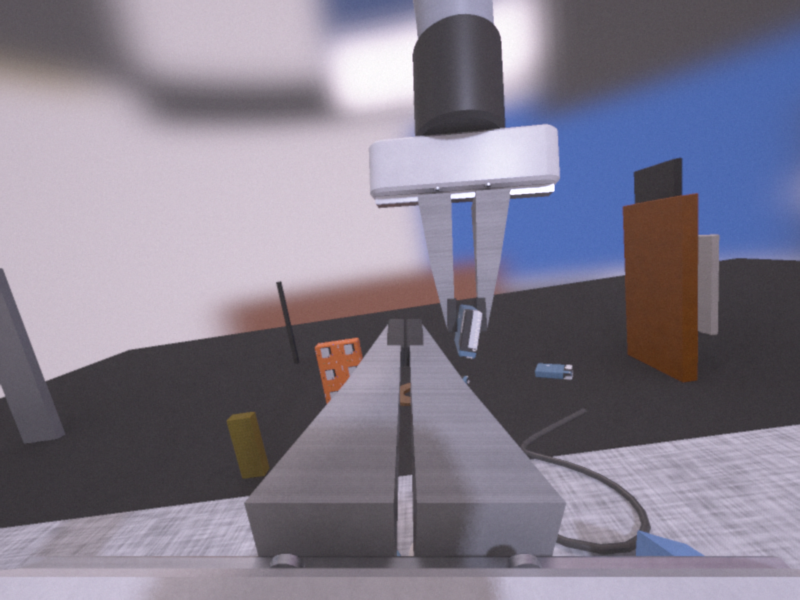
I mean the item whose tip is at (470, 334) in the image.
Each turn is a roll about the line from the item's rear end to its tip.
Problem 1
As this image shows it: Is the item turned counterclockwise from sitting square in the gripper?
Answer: no
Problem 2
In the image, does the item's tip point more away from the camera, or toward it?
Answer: toward
